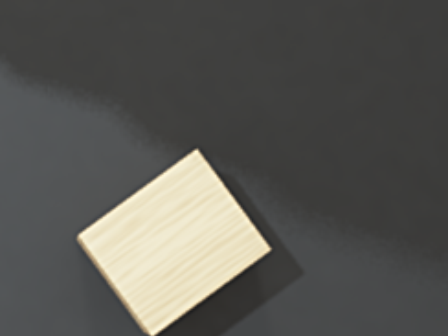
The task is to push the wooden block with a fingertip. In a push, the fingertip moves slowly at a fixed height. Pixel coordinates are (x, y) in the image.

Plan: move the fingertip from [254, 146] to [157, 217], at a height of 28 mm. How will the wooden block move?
It slides, and turns counterclockwise by about 25° (seen from above).
